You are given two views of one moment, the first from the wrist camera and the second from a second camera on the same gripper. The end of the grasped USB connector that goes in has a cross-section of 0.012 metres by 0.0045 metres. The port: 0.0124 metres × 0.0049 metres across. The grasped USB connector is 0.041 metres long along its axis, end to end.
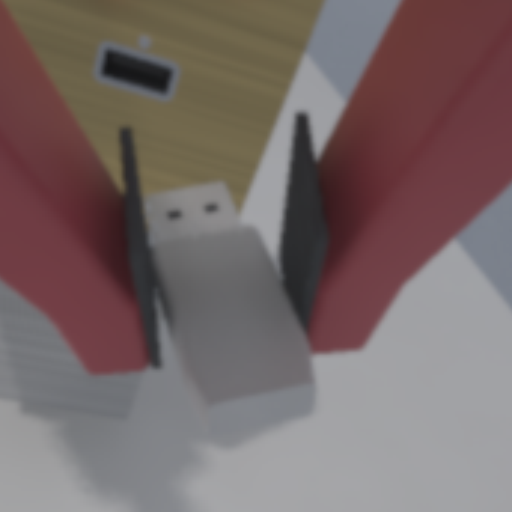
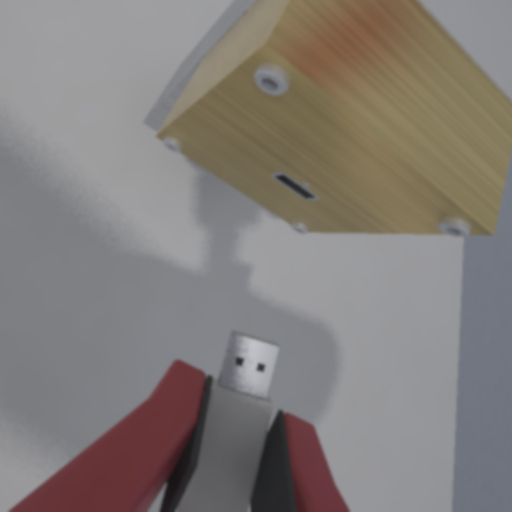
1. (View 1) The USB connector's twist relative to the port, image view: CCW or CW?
CCW
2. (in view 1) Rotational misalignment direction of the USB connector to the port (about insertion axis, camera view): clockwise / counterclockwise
counterclockwise
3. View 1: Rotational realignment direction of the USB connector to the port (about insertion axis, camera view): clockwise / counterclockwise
clockwise
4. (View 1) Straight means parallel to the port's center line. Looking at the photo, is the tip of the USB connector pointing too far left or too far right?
It's pointing too far left.
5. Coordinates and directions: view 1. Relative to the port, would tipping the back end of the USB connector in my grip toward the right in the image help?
No
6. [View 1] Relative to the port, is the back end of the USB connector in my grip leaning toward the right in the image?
Yes
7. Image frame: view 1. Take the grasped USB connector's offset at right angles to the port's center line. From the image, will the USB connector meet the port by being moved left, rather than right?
Yes
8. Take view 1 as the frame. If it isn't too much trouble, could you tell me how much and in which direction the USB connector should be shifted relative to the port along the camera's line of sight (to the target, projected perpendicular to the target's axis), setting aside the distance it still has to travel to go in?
1.3 mm toward the camera
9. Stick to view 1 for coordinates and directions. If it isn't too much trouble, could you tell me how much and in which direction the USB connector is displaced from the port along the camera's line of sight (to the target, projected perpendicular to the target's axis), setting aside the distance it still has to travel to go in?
1.3 mm away from the camera
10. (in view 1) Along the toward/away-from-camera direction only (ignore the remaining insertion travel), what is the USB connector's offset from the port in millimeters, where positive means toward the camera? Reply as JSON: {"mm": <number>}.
{"mm": -1.3}
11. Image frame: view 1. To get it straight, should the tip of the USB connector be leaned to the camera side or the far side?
Lean it 5° to the far side.
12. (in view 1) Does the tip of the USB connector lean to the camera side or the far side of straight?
It leans to the camera side, by 5°.
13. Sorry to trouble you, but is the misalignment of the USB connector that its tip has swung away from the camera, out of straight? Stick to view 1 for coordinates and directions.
No
